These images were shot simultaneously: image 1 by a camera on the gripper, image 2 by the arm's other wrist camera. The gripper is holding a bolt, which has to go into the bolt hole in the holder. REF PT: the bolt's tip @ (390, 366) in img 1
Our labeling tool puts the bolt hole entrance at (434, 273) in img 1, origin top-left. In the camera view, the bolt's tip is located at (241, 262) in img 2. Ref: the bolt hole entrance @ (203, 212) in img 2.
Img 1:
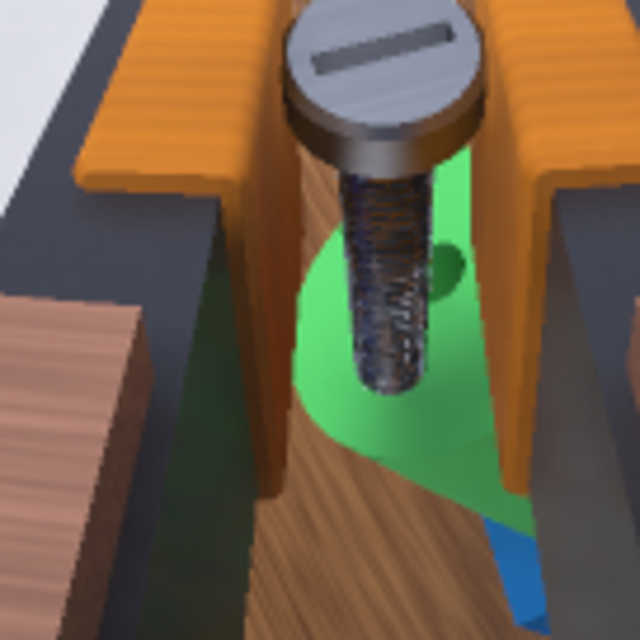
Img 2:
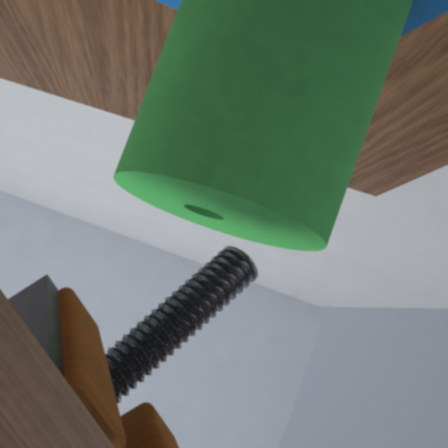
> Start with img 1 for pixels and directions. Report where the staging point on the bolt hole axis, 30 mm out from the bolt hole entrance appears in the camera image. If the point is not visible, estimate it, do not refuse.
(228, 101)
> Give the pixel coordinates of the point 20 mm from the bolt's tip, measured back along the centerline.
(387, 253)
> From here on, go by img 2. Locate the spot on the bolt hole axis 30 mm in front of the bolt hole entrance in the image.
(137, 389)
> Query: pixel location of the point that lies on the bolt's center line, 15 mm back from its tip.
(162, 332)
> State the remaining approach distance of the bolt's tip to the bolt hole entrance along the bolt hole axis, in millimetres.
6.7 mm
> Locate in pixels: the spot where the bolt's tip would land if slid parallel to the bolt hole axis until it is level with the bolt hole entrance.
(257, 216)
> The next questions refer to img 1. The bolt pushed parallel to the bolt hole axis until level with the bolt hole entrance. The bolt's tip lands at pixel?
(433, 394)
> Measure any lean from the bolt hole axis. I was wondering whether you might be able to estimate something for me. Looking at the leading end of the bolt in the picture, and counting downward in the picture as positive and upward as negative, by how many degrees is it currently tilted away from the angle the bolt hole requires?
+21°
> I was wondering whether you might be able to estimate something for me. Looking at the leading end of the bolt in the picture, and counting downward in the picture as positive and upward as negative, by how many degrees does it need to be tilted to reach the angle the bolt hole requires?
-21°
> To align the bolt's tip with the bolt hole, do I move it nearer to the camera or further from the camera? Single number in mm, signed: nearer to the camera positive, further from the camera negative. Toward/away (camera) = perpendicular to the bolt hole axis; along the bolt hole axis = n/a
-9.1
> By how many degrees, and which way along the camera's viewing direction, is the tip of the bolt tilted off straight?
27° away from the camera
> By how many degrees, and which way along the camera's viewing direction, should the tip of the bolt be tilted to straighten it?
27° toward the camera
